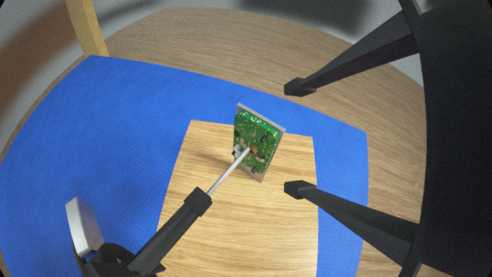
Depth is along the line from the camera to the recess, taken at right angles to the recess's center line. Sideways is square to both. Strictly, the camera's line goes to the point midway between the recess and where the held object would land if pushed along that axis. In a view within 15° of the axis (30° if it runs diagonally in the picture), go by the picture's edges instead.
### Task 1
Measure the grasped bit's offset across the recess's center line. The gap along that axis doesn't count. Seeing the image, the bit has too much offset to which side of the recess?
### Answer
The left
